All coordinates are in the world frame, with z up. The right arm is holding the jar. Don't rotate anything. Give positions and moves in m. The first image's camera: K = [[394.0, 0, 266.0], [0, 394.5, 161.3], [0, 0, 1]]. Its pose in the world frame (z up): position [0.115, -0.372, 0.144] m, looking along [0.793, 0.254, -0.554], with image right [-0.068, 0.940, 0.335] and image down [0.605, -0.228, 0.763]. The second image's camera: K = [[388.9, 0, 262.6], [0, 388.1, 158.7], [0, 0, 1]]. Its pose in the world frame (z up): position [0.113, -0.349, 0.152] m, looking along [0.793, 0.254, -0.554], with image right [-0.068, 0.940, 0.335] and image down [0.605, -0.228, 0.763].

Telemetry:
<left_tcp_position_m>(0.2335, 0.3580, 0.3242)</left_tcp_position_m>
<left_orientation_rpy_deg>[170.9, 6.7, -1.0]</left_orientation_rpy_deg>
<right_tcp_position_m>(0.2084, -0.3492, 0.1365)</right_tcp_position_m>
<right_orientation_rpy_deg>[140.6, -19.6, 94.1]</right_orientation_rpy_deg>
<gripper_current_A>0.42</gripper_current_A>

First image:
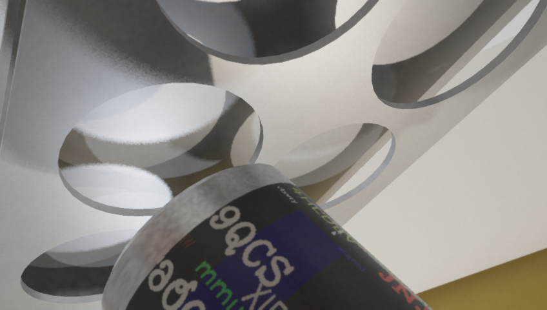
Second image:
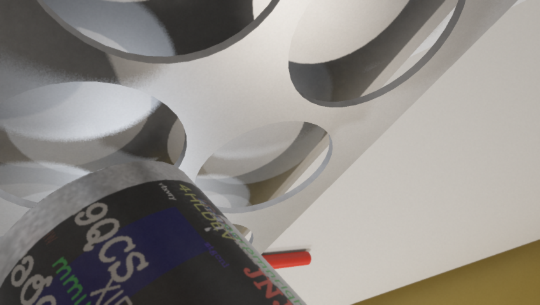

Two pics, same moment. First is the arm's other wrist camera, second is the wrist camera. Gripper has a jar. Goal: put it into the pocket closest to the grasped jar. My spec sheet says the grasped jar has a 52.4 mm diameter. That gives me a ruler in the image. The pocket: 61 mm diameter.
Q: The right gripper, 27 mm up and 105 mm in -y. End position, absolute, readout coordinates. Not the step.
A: (0.2084, -0.4542, 0.1635)
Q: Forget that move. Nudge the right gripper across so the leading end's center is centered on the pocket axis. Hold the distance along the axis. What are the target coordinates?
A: (0.2157, -0.3512, 0.1365)
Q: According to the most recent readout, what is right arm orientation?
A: [140.6, -19.6, 94.1]
